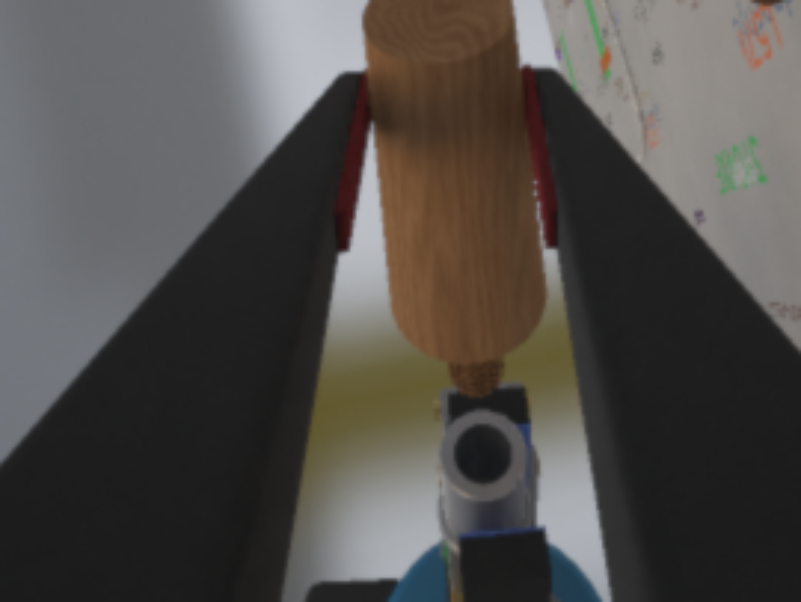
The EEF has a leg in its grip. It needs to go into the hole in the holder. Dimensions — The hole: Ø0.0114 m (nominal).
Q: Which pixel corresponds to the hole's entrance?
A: (482, 453)
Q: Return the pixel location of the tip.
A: (476, 371)
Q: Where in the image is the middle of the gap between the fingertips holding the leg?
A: (448, 82)
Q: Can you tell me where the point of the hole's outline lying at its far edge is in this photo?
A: (481, 423)
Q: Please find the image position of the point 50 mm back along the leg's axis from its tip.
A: (456, 182)
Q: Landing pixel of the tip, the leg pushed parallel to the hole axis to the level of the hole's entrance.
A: (479, 437)
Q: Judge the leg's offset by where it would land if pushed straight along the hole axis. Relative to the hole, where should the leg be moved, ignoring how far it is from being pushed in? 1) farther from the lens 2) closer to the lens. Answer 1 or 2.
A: 2
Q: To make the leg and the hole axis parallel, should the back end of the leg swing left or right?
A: right
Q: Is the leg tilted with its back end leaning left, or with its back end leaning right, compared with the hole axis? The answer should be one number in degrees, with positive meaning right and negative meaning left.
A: -2
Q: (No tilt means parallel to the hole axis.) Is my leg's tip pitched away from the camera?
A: No.
